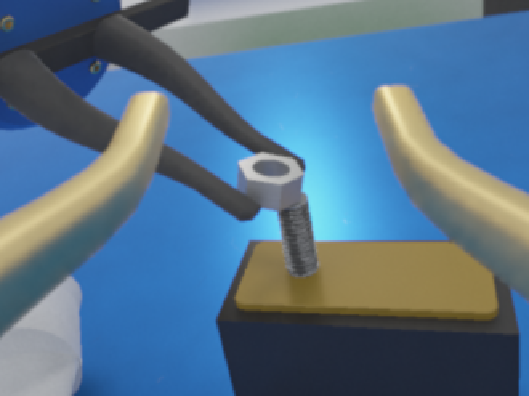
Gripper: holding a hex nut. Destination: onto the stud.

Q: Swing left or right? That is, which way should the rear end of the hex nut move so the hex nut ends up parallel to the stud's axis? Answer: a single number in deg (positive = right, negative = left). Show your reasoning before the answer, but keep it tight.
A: Leading end at (268, 195)
10 mm back along its center line: (271, 163)
If it were straight, that would be at (262, 163)
The difference has a component of 8.9 px right
At about 3.69 px/mm, that's 8.9 / 3.69 = 2.4 mm
Its rear end leans asin(2.4 / 10) = 14° that way, so its leading end points left
Answer: -14
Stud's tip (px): (291, 198)
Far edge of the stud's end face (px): (289, 189)
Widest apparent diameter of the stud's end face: 34 px
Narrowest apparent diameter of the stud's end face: 17 px
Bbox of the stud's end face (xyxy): [274, 189, 308, 207]
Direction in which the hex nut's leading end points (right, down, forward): [-0.08, 0.92, 0.39]
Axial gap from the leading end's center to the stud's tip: 2.7 mm
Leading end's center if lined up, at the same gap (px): (289, 189)
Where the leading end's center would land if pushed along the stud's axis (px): (270, 203)
